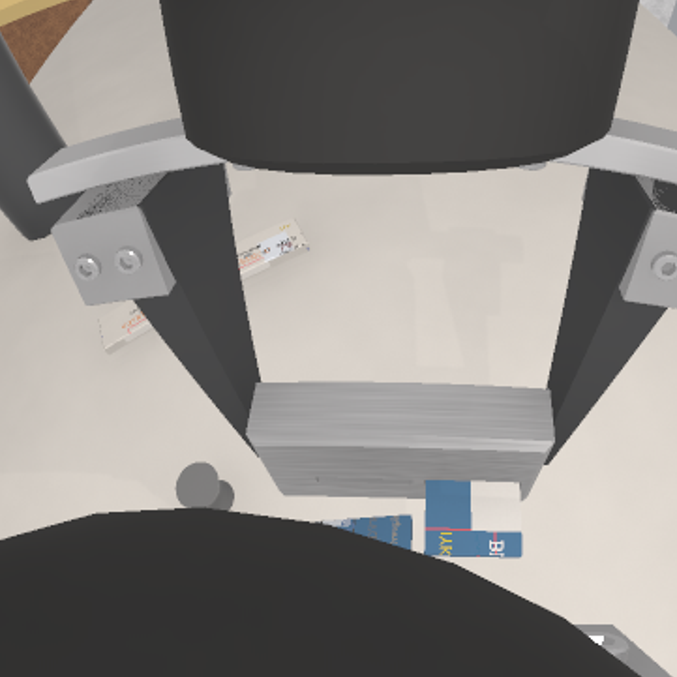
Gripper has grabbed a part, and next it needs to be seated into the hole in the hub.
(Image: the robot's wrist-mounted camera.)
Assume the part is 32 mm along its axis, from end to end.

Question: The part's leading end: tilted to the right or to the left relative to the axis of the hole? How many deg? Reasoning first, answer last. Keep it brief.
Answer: Leading end at (363, 520)
10 mm back along its center line: (360, 553)
If it were straight, that would be at (360, 559)
The difference has a component of 0.9 px to the left
At about 4.23 px/mm, that's 0.9 / 4.23 = 0.2 mm
Its rear end leans asin(0.2 / 10) = 1° that way, so its leading end points to the right
Answer: Right, 1°

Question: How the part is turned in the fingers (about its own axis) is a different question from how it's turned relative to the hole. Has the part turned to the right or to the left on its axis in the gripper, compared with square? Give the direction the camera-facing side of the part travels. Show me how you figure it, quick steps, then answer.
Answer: Across its leading end, its midline runs from (316, 523) to (411, 516)
Square in the fingers, that would run from (314, 518) to (412, 522)
So it's rolled about 10° to the left
Answer: Left

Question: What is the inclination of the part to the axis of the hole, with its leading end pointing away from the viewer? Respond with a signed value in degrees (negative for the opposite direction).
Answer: +20

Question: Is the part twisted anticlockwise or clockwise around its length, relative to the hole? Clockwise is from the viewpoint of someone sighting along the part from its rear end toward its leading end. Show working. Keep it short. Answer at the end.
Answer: Across its leading end, its midline runs from (316, 523) to (411, 516)
Matched to the hole, that would run from (315, 519) to (412, 520)
So it's rolled about 7° anticlockwise
Answer: Anticlockwise

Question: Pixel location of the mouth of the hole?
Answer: (364, 480)

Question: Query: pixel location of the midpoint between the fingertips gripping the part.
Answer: (357, 594)

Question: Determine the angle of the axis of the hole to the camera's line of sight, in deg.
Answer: 66°

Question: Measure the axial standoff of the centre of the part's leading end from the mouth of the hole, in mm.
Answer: 11.4 mm

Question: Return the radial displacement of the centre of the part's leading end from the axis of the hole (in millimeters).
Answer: 2.2 mm
